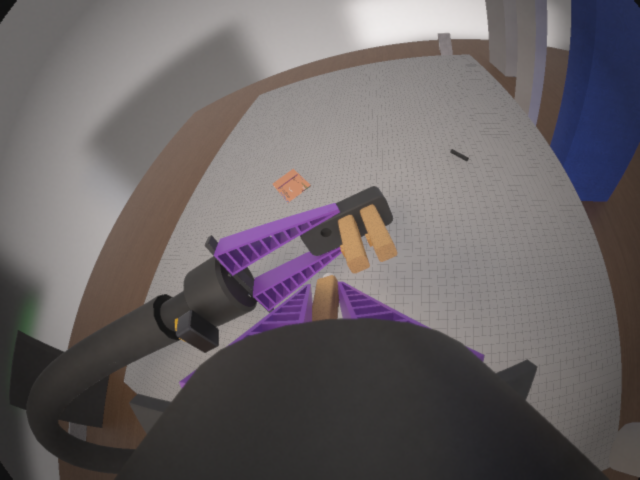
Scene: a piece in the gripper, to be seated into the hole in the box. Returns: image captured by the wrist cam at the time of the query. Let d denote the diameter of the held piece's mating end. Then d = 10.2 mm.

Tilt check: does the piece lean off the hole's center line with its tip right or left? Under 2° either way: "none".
right
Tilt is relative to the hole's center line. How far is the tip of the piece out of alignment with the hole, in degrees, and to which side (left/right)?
9 degrees, right
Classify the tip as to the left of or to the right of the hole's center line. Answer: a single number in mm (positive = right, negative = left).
-1
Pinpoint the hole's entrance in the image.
(325, 232)
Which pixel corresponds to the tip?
(329, 276)
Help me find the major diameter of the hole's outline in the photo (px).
11
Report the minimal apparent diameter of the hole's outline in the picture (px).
9
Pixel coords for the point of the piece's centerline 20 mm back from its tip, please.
(327, 294)
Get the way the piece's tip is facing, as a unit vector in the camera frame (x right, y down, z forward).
[0.10, -0.55, 0.83]
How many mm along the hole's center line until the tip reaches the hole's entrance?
58 mm
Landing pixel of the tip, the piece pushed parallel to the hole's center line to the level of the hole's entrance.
(325, 235)
